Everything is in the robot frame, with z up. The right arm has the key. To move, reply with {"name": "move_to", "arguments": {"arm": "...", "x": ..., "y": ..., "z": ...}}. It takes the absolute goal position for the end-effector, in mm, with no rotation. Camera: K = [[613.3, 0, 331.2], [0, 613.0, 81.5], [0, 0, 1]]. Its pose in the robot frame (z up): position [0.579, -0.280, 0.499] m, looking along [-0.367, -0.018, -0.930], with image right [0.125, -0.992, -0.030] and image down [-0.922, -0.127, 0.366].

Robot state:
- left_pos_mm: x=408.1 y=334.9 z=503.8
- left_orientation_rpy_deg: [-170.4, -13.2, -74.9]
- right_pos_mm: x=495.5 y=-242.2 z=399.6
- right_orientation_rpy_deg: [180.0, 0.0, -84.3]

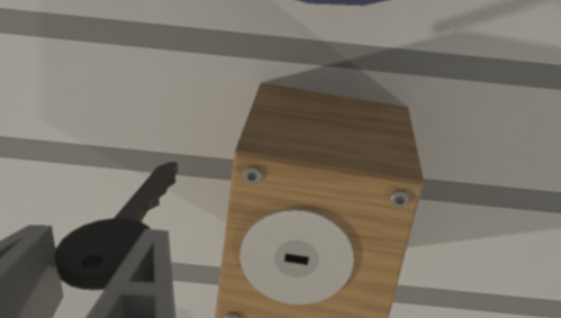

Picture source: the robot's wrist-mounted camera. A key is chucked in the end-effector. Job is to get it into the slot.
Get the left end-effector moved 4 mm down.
{"name": "move_to", "arguments": {"arm": "left", "x": 408.1, "y": 334.9, "z": 499.8}}
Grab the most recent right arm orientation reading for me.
[180.0, 0.0, -84.3]
